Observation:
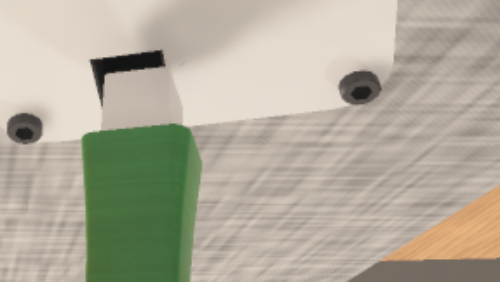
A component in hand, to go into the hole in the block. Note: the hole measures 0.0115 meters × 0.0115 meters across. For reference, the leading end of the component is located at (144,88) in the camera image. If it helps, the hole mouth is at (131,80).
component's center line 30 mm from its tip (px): (139,251)
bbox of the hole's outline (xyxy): [93, 52, 168, 106]
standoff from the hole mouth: 4.7 mm
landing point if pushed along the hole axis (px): (143,69)
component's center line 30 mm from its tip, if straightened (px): (153,235)
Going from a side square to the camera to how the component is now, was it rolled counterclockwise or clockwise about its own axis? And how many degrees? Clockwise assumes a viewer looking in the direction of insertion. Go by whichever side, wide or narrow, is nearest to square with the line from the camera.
counterclockwise, 14°
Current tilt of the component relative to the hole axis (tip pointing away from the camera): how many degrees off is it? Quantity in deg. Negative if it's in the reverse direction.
-8
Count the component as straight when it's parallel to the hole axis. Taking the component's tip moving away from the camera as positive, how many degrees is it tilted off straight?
-8°
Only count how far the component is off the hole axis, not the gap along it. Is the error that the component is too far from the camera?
No
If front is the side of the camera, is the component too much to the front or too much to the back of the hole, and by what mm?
Too much to the front, 2.6 mm.
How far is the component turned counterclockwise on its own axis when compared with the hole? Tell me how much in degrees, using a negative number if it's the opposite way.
+5
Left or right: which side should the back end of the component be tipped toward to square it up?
Right
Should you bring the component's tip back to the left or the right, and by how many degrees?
The left, 4°
